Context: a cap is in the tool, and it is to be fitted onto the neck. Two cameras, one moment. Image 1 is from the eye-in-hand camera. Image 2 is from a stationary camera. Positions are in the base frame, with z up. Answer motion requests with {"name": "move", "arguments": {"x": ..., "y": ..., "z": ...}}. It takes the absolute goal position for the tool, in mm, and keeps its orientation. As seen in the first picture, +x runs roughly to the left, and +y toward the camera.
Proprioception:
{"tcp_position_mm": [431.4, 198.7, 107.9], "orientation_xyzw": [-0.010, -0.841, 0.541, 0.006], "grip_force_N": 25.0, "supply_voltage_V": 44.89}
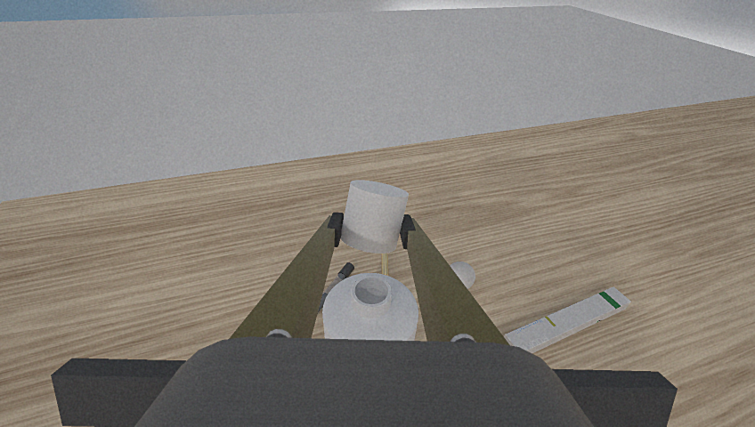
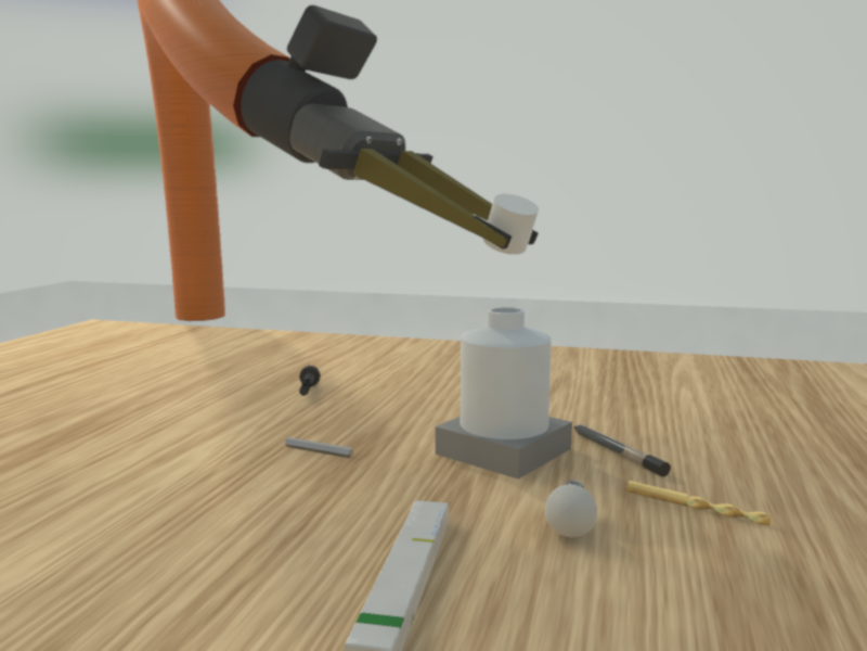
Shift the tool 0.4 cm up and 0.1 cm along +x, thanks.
{"name": "move", "arguments": {"x": 432.4, "y": 198.7, "z": 111.9}}
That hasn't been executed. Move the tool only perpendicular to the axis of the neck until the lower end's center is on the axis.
{"name": "move", "arguments": {"x": 428.5, "y": 195.0, "z": 107.9}}
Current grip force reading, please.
25.0 N
